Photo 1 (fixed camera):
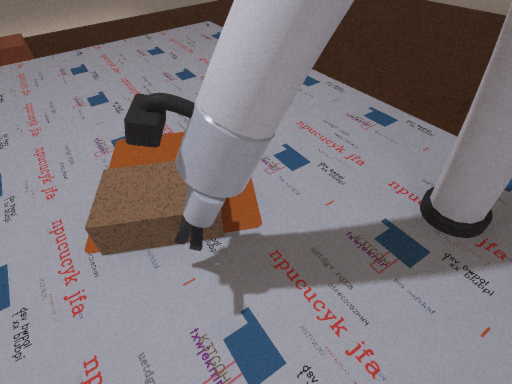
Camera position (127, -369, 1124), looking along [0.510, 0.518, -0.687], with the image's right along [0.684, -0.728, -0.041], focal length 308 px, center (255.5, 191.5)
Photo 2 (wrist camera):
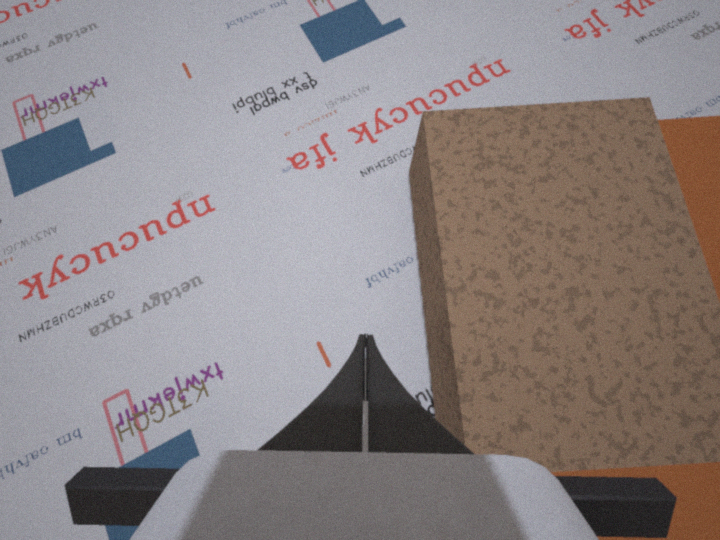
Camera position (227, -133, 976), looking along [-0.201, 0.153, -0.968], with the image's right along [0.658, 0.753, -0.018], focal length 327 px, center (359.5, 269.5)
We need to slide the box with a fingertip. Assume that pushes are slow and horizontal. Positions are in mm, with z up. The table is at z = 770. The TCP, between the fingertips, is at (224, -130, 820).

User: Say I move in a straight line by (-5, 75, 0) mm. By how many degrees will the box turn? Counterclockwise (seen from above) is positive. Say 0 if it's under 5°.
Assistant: -12
